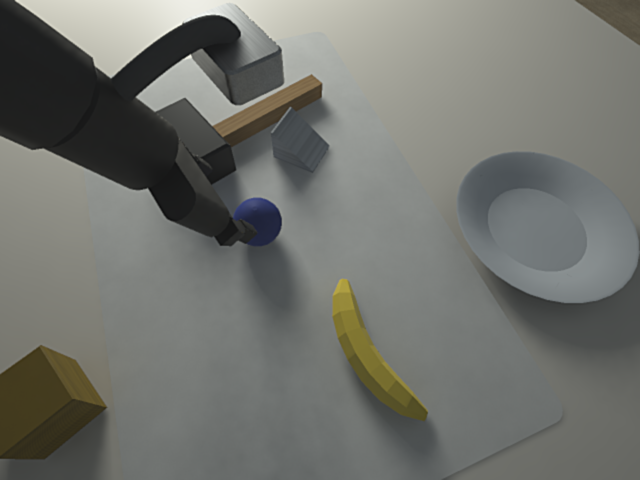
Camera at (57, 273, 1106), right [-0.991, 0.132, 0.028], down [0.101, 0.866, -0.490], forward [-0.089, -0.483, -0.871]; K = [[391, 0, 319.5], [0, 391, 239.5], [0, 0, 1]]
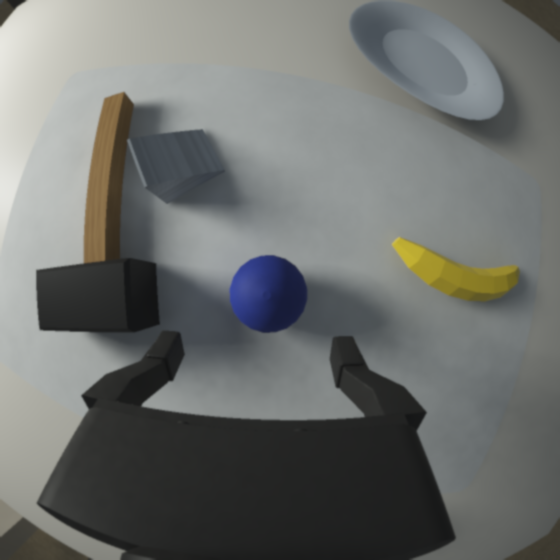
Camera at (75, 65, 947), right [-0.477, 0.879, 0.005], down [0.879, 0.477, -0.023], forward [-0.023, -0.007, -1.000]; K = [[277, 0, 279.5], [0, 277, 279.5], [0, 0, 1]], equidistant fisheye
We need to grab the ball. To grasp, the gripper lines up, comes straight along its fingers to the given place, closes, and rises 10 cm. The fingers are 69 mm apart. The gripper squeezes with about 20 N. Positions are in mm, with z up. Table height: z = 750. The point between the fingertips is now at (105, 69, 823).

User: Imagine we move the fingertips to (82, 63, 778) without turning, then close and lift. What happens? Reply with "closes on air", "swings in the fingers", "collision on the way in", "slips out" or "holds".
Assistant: holds

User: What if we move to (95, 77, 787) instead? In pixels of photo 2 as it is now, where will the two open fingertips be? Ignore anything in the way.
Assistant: (221, 325) and (339, 327)

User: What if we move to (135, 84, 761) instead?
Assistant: (212, 372) and (310, 375)
